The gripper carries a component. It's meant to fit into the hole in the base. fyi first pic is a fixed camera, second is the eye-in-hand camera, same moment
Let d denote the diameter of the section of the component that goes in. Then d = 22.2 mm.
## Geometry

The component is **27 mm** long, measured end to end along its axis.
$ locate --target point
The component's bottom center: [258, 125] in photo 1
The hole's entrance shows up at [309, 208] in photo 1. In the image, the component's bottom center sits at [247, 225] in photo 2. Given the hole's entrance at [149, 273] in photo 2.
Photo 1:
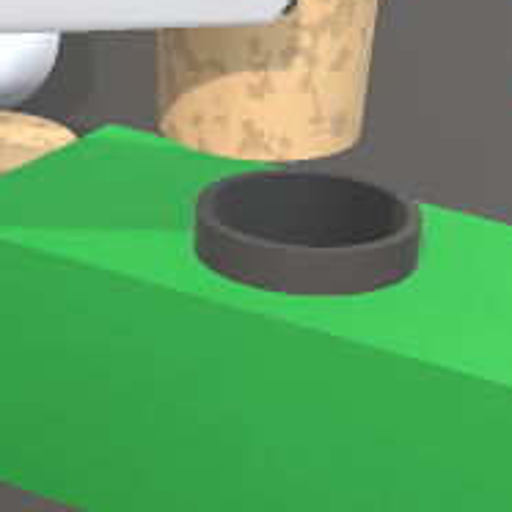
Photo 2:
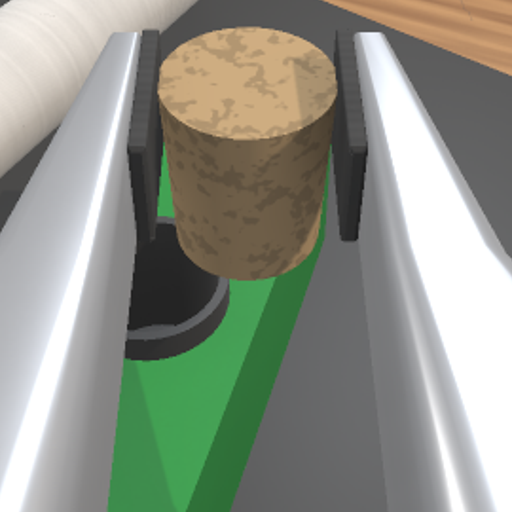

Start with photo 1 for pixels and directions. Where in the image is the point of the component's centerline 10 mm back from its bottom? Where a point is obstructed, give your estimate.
[264, 31]

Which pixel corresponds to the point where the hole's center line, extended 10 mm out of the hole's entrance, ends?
[315, 123]

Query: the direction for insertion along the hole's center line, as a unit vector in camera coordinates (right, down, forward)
[-0.05, 0.90, 0.44]

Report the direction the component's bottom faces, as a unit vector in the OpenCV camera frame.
[-0.05, 0.90, 0.44]

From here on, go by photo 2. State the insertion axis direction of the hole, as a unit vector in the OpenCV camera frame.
[0.00, 0.79, 0.62]

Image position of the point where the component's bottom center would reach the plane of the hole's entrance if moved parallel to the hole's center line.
[247, 290]

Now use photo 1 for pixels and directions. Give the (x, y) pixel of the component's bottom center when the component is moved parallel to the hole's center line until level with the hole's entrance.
[250, 255]

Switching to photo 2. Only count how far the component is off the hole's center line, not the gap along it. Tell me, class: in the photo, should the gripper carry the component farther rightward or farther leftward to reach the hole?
It should carry it farther leftward.

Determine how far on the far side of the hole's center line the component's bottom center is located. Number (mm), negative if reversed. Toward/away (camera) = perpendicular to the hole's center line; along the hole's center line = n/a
-4.5

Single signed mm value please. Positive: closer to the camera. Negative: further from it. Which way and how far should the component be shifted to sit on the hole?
-4.5

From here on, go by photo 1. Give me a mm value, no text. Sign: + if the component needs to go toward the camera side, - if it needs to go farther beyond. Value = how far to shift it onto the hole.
-14.8

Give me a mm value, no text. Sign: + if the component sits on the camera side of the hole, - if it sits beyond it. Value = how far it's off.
14.8
